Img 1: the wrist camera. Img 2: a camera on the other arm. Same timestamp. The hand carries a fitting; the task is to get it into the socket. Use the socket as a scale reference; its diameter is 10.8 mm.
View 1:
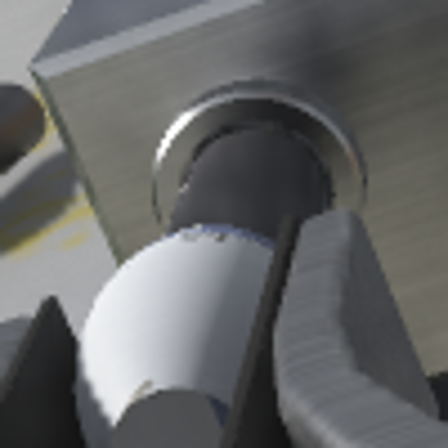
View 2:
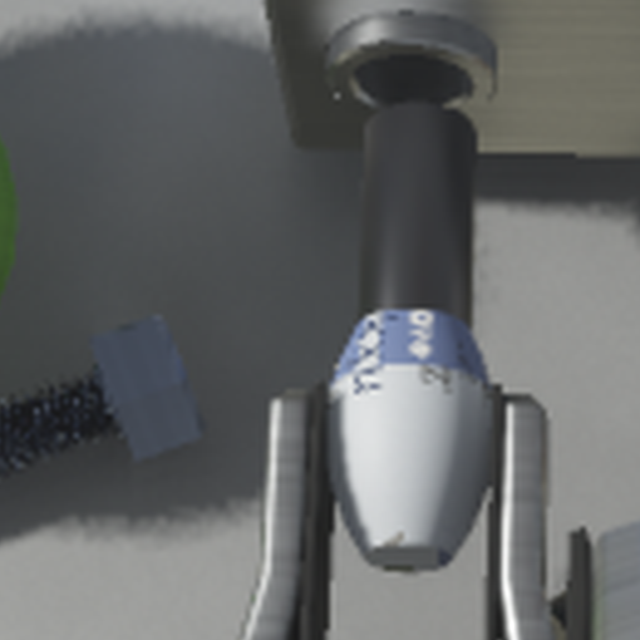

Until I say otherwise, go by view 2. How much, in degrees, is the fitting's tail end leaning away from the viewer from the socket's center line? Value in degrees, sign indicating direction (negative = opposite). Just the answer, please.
0

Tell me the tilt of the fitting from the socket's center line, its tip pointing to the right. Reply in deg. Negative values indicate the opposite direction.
0

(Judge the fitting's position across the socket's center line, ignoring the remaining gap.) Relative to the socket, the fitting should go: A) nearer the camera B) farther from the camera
B
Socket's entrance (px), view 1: [256, 194]
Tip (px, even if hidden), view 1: [256, 196]
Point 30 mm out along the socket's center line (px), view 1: [207, 354]
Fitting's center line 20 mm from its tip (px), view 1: [225, 299]
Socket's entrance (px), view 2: [412, 85]
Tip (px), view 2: [421, 127]
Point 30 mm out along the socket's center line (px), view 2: [400, 378]
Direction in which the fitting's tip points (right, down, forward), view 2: [0.02, -0.95, 0.30]
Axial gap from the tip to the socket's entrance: 5 mm
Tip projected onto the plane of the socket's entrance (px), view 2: [423, 77]
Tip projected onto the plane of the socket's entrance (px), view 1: [263, 172]

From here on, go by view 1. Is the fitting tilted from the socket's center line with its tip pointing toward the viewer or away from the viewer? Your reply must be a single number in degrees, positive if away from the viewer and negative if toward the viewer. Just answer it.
0
